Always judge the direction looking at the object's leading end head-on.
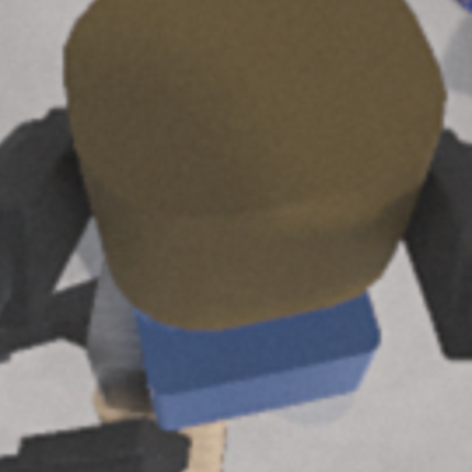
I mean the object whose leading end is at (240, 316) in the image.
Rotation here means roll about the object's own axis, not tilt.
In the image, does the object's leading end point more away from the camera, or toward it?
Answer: Away

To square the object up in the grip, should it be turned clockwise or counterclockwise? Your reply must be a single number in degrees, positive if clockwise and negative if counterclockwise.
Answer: -16

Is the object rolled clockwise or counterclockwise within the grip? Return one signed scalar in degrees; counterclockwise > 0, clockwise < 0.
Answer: -16
